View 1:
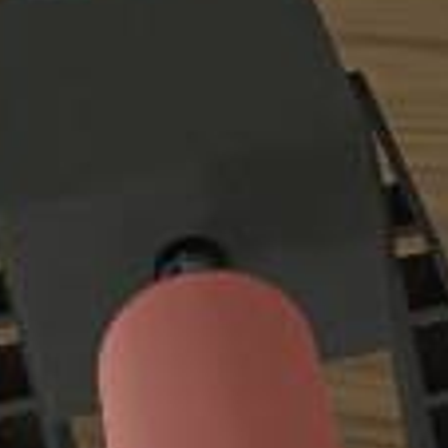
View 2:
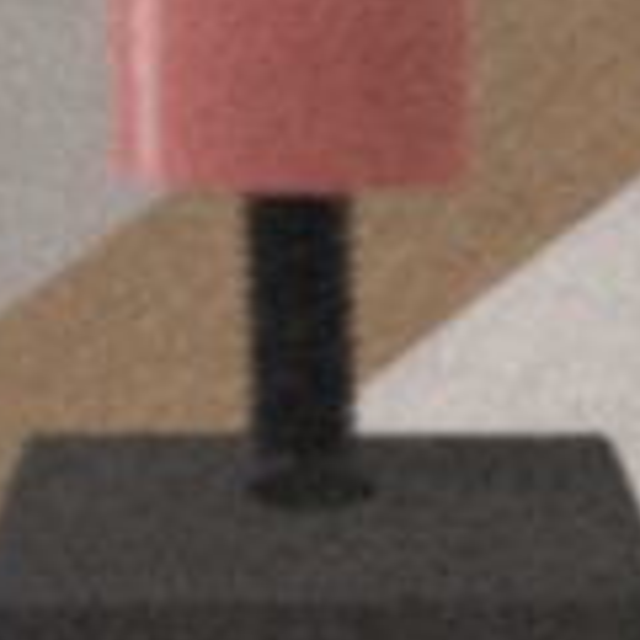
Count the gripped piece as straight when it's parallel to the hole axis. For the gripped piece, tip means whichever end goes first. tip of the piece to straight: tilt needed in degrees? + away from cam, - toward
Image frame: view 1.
-5°
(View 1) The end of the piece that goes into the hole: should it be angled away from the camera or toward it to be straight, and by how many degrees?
Toward the camera, 5°
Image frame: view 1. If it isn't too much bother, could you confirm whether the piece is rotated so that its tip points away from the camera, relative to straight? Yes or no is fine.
Yes
